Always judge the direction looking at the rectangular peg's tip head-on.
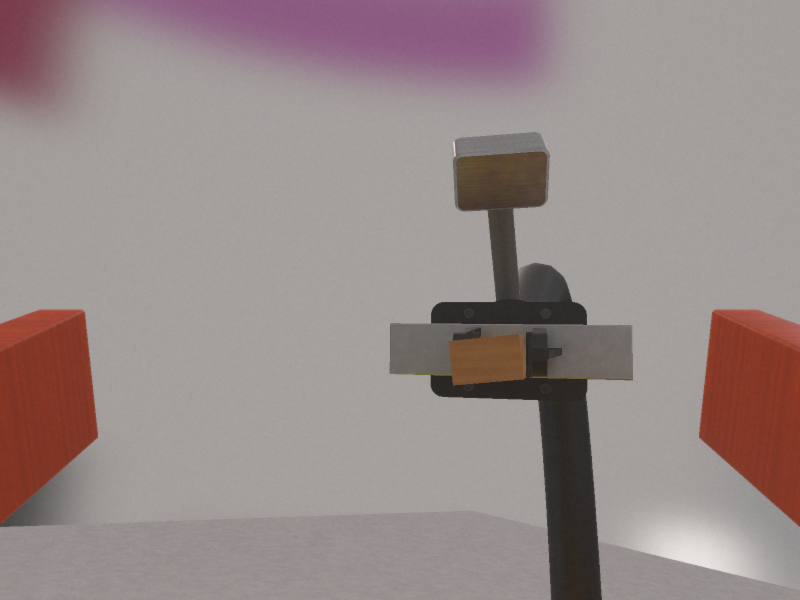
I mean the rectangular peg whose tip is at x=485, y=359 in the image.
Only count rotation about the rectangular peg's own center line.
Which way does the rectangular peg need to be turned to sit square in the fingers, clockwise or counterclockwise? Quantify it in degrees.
clockwise, 6.6°

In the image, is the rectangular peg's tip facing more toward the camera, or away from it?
toward
